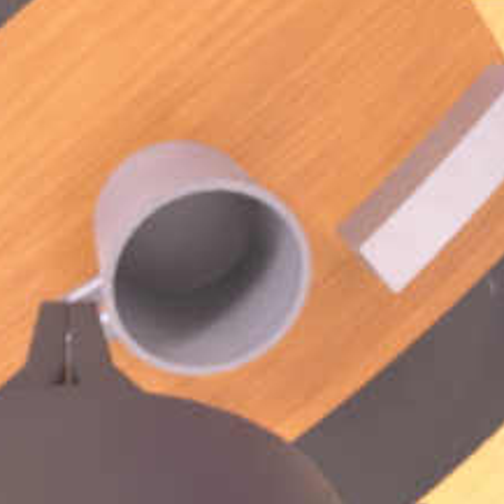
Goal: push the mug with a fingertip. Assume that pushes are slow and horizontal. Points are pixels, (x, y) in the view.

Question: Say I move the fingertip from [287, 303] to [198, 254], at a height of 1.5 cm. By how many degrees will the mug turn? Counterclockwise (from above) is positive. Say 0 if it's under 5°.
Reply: 0

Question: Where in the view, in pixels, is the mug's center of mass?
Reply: [177, 251]

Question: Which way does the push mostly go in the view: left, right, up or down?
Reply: left
